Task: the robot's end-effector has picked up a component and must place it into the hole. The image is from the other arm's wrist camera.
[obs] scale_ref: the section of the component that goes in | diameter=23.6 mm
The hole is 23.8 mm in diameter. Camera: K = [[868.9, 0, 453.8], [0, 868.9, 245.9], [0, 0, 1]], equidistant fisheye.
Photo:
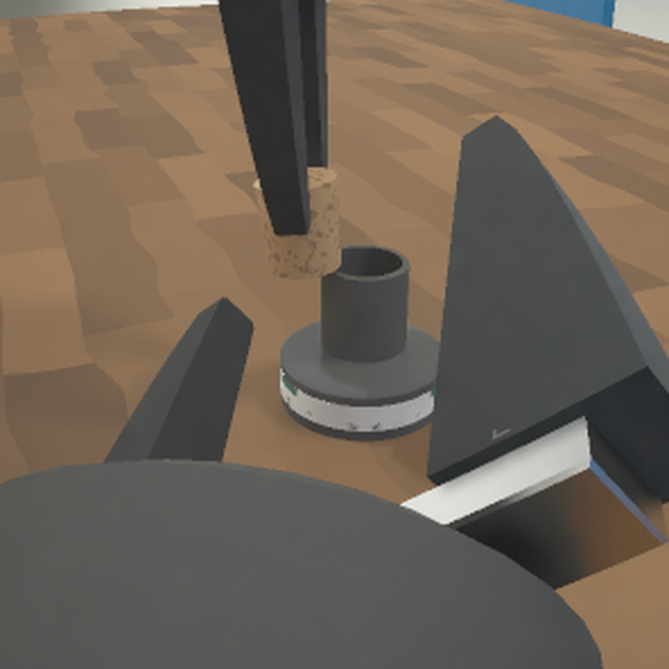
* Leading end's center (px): (306, 265)
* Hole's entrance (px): (365, 261)
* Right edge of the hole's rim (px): (402, 261)
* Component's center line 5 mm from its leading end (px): (304, 250)
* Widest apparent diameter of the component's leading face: 70 px
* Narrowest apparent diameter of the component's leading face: 26 px
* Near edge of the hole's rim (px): (366, 276)
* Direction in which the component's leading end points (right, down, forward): [0.06, 0.93, 0.37]
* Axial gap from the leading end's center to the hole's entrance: 2 mm
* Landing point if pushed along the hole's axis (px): (306, 270)
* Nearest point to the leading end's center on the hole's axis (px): (365, 257)
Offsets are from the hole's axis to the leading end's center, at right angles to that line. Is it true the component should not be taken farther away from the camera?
No
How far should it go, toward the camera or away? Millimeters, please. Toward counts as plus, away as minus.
-7 mm
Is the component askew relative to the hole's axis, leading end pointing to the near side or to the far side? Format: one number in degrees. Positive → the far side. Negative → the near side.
-1
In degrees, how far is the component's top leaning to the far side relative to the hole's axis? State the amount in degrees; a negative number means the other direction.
+1
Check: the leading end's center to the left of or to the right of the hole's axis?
Left
